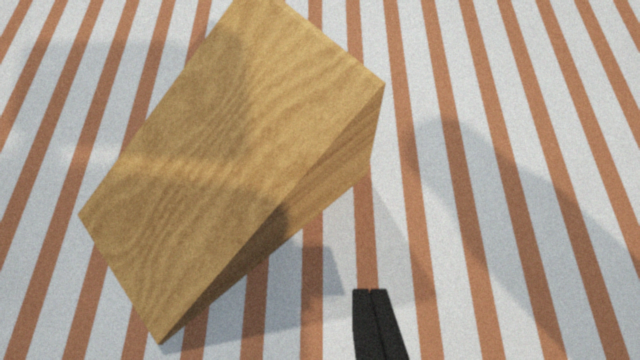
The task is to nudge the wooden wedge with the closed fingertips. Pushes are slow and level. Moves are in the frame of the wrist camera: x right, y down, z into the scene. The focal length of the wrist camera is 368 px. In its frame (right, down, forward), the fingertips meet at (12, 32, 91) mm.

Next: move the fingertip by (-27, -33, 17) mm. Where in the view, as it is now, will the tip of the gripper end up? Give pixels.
(268, 175)

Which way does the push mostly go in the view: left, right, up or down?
up

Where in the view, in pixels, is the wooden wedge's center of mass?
(246, 151)

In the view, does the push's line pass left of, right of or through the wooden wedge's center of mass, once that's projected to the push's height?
Through it

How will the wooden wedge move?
It slides along with almost no turn.

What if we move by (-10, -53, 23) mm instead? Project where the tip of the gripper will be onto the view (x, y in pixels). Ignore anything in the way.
(327, 110)
